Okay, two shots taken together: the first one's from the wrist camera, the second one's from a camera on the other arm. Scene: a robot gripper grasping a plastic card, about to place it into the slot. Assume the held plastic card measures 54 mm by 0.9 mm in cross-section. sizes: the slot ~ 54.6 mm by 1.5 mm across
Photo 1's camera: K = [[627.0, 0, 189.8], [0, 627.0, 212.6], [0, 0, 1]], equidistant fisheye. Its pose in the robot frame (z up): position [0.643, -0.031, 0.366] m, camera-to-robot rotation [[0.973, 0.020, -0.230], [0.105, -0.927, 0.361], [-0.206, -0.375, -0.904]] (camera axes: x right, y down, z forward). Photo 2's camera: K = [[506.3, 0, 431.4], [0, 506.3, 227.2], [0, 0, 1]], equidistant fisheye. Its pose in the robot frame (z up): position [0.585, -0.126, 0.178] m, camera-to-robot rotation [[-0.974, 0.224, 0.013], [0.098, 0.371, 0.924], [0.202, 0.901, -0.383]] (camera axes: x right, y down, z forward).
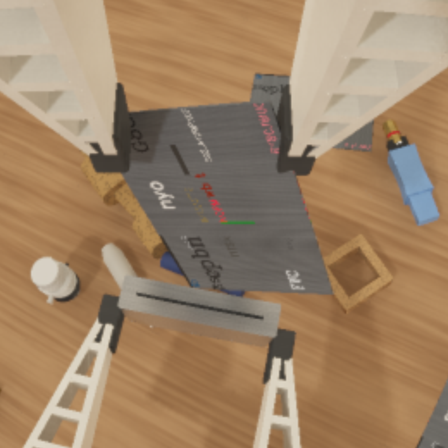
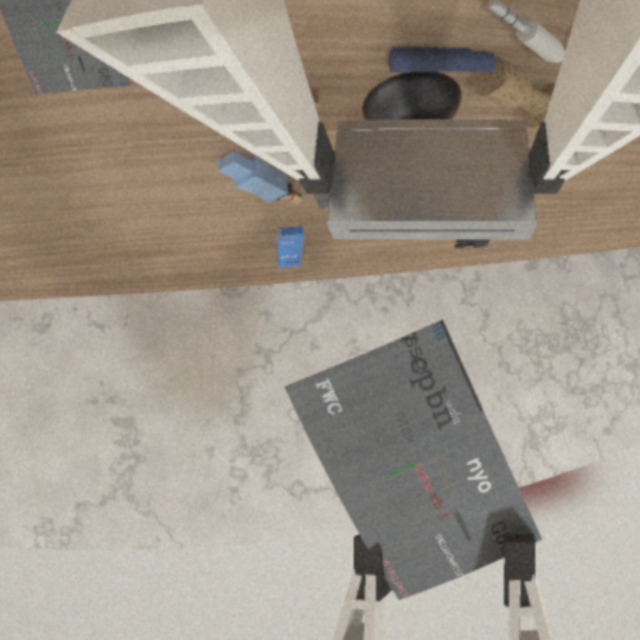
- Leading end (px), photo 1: [259, 290]
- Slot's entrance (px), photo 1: [199, 306]
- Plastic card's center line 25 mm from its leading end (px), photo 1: [239, 248]
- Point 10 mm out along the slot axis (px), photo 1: [199, 302]
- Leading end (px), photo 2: [362, 354]
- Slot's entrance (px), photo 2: [431, 230]
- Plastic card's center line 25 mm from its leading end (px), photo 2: [395, 425]
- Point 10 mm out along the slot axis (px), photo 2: [431, 259]
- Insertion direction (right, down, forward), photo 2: [0.00, -0.91, 0.42]
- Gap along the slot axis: 40.5 mm
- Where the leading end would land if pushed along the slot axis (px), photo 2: [368, 233]
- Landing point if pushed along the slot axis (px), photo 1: [250, 309]

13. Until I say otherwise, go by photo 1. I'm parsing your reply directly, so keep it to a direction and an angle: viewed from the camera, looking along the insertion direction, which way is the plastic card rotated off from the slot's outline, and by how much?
clockwise 2°

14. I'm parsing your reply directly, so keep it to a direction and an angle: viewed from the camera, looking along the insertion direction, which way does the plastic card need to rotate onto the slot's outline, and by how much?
counterclockwise 2°

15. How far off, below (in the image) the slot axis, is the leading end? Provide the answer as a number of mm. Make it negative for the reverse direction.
1.6

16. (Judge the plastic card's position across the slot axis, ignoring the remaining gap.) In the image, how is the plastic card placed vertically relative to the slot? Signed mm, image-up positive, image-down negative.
-1.6 mm

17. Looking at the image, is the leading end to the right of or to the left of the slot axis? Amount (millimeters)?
21.3 mm right

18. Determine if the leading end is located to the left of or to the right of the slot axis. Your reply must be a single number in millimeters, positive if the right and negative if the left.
21.3

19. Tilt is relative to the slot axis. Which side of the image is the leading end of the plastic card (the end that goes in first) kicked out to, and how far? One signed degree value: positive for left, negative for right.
-19°

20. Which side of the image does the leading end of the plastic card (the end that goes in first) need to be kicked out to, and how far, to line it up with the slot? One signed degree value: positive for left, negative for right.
19°

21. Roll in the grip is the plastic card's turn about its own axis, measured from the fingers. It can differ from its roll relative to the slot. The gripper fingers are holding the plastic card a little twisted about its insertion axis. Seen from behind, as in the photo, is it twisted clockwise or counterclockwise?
Clockwise

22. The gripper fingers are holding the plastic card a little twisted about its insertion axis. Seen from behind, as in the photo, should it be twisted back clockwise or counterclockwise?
Counterclockwise

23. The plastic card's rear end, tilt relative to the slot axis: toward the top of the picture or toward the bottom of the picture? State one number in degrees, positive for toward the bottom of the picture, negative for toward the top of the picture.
-23

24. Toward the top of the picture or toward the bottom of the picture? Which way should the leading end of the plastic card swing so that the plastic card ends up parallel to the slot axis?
Up
